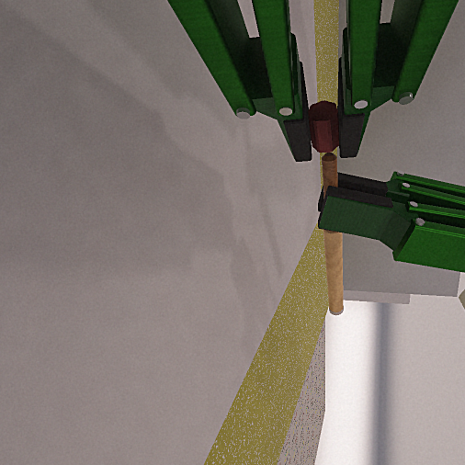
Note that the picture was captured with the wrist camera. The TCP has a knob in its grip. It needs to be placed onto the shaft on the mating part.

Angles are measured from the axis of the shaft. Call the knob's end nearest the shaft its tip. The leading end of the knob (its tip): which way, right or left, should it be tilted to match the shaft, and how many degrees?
Left, 3°
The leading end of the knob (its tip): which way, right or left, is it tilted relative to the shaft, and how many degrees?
Right, 3°
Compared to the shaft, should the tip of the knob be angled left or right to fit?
Left.
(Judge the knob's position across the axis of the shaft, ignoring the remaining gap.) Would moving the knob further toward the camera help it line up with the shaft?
Yes
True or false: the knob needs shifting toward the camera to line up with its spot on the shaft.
True
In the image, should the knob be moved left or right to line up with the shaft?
Right
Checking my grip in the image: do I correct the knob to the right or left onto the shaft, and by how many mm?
Right, 1.3 mm
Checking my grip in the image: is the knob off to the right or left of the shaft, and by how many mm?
Left, 1.3 mm
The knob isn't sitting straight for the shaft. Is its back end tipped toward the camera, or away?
Toward
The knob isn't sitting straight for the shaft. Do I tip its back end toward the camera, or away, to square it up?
Away
